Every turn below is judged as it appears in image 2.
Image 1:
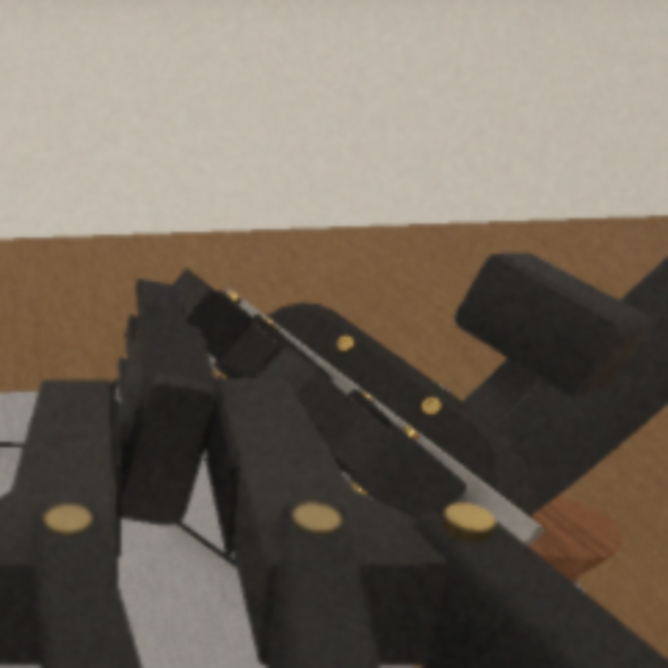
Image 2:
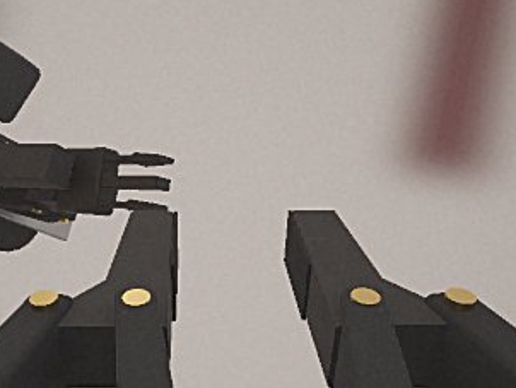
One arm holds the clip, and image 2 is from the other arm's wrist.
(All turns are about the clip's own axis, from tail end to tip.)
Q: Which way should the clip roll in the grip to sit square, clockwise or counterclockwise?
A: clockwise
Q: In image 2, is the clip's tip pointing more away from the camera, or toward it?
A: toward
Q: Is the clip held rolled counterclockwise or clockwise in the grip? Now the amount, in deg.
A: 12 degrees counterclockwise
